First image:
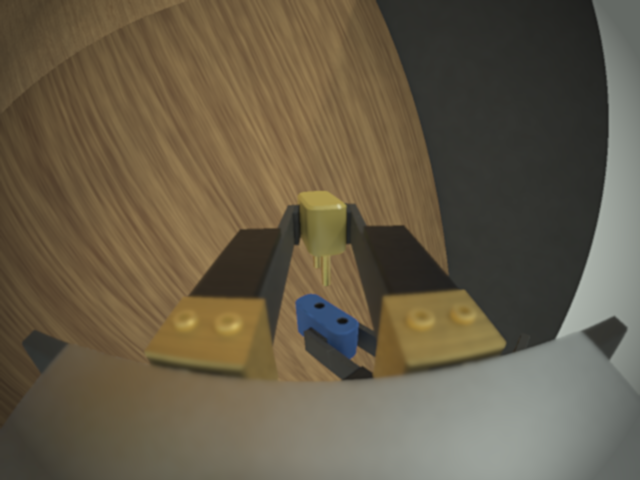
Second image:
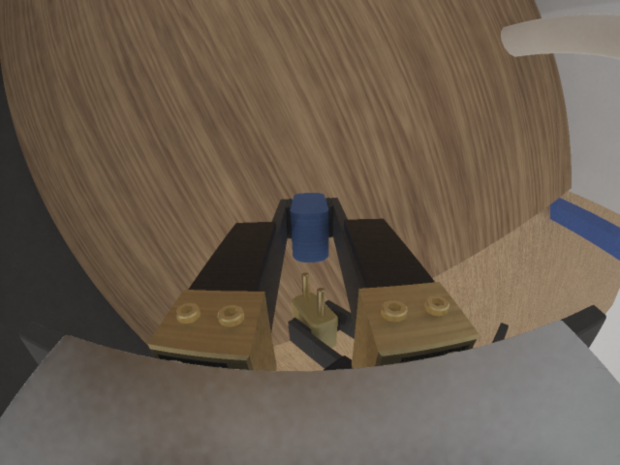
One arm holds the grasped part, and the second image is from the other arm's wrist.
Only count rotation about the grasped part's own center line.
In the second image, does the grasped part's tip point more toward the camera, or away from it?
Toward
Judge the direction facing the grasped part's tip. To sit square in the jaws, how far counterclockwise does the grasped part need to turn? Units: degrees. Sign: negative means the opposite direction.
14
